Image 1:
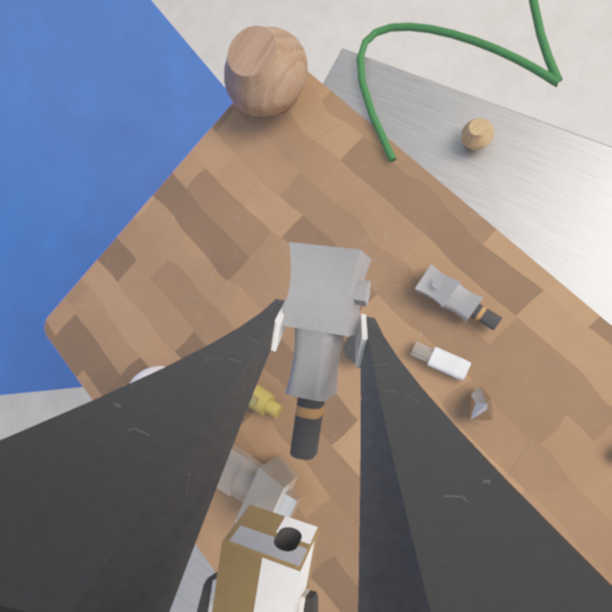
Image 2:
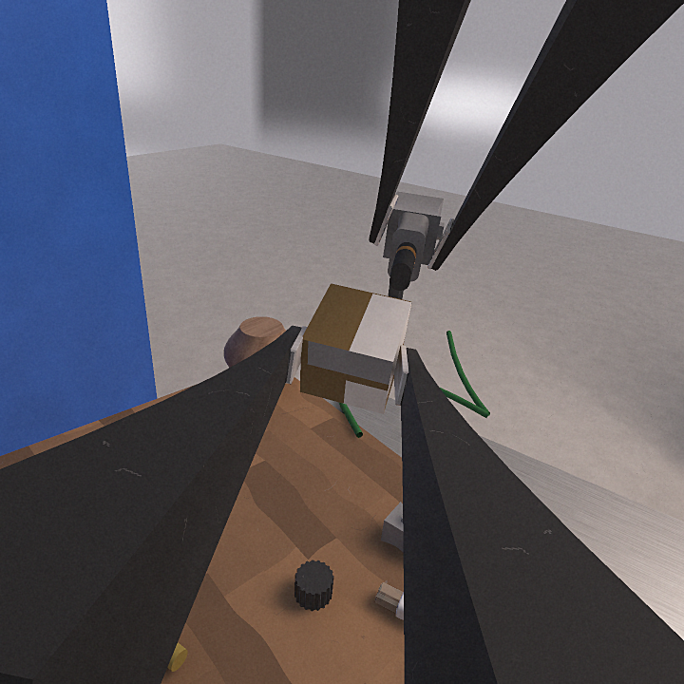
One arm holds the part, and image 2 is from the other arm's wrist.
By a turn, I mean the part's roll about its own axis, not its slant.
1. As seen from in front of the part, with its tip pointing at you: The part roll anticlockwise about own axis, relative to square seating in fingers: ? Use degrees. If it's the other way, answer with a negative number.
+14
